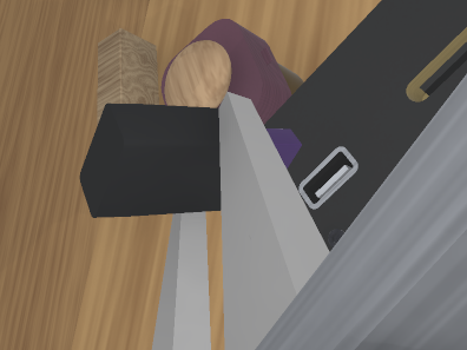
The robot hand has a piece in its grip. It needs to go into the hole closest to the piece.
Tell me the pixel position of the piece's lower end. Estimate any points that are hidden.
x=282, y=159

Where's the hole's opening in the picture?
x=327, y=177

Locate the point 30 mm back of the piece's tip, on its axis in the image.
x=139, y=160

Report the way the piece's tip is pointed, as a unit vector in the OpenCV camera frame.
[0.85, 0.06, 0.53]

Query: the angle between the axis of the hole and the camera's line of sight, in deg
32°

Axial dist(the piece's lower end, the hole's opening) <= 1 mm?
no

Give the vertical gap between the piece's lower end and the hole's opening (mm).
23.7 mm

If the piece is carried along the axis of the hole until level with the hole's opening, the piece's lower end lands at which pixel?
x=344, y=184

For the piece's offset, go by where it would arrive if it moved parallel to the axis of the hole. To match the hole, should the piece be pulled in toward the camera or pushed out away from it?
Pushed out

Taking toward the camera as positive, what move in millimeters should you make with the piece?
-4.5 mm

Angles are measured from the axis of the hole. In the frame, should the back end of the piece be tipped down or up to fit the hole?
up

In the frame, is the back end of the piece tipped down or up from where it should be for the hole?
down

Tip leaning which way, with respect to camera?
Toward the camera.

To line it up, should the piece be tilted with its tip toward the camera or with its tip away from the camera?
Tilt it 10° with its tip away from the camera.

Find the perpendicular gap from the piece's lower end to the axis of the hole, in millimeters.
4.5 mm
